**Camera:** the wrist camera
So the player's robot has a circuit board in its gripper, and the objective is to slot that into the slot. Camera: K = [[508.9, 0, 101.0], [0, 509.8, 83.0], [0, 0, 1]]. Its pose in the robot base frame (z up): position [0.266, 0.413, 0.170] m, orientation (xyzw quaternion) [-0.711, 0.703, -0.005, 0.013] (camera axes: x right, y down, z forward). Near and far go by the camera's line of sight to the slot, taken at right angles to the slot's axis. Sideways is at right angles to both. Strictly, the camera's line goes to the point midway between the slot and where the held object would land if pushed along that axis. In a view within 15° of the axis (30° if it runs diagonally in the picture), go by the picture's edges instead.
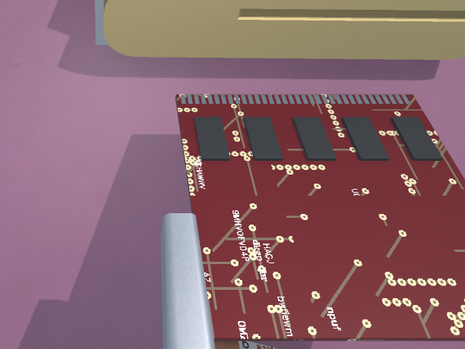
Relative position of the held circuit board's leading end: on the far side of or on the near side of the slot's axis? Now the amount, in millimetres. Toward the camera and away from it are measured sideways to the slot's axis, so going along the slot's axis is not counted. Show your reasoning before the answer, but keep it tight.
Leading end at (293, 95), slot at (363, 15)
Gap along the axis ≈ 14.4 mm
Pushed straight in, it lands at (281, 63)
Its miss has a component of 13.0 px to the far side
Scale that way ≈ 2.34 px/mm
Offset = 13.0 / 2.34 = 5.6 mm
Final answer: Far side, 5.6 mm
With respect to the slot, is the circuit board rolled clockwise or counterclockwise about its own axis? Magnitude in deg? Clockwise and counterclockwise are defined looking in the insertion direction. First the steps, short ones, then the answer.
Across its leading end, its midline runs from (180, 95) to (406, 95)
Matched to the slot, that would run from (180, 95) to (406, 95)
So it's rolled about 0°
Final answer: 0°
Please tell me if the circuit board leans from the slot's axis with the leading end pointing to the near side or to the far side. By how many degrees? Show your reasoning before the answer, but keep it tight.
If it were straight, the circuit board would be seen about 49° from end-on
It's seen about 49° from end-on
Its tail end leans 49 - 49 = 0°
Final answer: 0°
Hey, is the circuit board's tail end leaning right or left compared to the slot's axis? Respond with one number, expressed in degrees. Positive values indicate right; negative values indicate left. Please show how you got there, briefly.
Leading end at (293, 95)
50 mm back along its center line: (351, 251)
If it were straight, that would be at (349, 251)
The difference has a component of 2.2 px right
At about 4.6 px/mm, that's 2.2 / 4.6 = 0.5 mm
Its tail end leans asin(0.5 / 50) = 1° that way, so its leading end points left
Final answer: 1
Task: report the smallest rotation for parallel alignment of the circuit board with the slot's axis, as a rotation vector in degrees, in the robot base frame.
[-1, 0, -1]
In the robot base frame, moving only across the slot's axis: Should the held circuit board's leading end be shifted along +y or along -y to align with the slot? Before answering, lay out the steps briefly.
Move right ≈ 26.7 mm, along [0.39, -0.83, 0.39]
Move to the far side ≈ -5.5 mm, along [-0.58, -0.55, -0.60]
y: 26.7 × -0.83 + -5.5 × -0.55 = -19.1 mm
Final answer: -y
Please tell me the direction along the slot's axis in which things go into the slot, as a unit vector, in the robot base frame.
[0.71, 0.00, -0.70]
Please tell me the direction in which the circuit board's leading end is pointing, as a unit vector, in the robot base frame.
[0.72, 0.01, -0.70]
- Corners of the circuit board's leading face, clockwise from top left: (180, 94), (407, 94), (405, 97), (179, 97)
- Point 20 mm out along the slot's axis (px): (390, 60)
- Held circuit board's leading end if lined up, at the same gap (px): (382, 47)
